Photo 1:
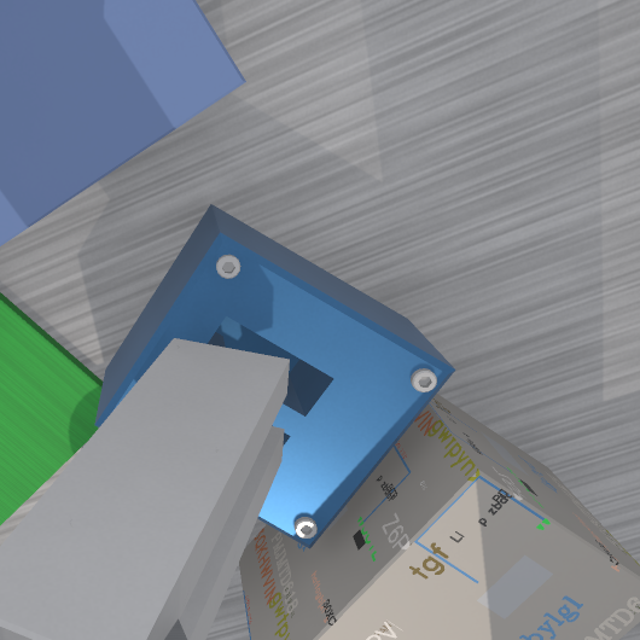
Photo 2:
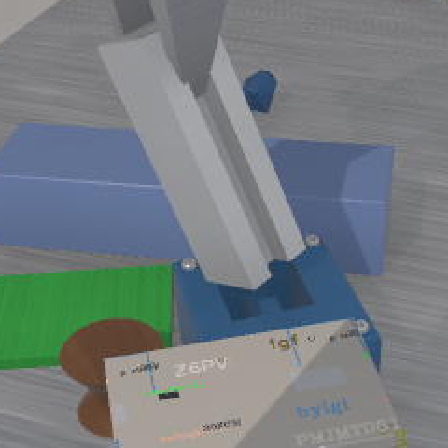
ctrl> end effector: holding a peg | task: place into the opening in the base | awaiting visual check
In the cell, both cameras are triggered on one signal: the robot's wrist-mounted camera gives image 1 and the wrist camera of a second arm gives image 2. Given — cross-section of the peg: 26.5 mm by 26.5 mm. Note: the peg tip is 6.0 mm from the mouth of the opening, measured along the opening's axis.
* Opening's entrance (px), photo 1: (245, 396)
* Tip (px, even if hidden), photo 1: (228, 397)
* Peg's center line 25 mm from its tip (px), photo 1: (193, 456)
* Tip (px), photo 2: (256, 266)
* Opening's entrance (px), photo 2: (262, 287)
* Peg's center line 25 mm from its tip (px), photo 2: (229, 204)
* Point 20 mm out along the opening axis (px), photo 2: (260, 241)
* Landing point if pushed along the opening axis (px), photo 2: (257, 279)
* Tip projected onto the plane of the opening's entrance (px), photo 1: (226, 387)
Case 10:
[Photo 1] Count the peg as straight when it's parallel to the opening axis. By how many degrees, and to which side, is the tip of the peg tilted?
22° to the right
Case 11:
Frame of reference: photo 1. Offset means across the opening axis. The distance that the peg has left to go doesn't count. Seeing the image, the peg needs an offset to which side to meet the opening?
The right
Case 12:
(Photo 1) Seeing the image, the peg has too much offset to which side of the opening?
The left
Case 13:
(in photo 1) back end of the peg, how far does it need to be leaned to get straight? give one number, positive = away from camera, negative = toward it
-2°
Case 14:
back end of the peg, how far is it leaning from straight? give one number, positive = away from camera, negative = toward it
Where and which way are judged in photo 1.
+2°
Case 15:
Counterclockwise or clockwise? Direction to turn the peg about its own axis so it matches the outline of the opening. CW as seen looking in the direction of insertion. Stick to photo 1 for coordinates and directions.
Clockwise
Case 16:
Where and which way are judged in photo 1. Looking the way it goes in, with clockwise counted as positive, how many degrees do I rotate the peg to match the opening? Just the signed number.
+30
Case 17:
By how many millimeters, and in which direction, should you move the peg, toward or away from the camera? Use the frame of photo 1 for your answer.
3.1 mm away from the camera
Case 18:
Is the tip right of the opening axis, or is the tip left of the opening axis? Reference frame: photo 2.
Left
